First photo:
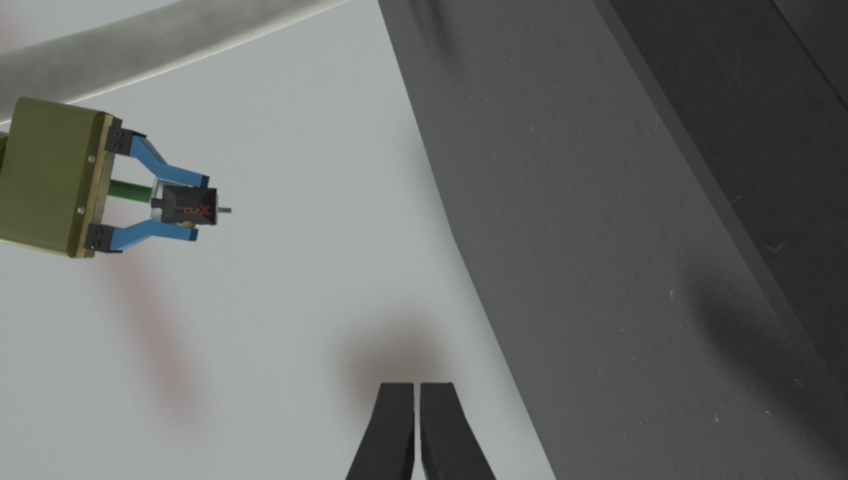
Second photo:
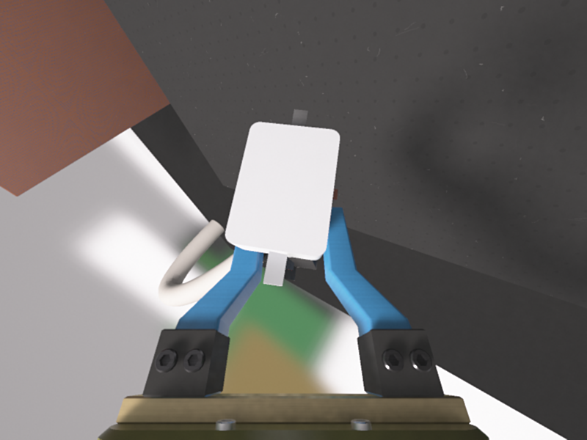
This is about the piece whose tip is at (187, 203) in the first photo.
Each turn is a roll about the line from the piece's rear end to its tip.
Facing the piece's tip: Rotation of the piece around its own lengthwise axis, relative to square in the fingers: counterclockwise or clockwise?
Counterclockwise

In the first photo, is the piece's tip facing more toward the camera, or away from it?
Toward

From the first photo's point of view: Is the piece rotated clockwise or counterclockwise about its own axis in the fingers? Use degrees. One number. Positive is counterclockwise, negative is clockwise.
+9

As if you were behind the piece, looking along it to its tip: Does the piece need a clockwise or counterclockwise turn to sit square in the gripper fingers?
Counterclockwise

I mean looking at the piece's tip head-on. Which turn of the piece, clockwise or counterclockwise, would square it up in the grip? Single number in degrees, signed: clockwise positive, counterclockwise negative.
+9

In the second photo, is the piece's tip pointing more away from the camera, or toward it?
Away
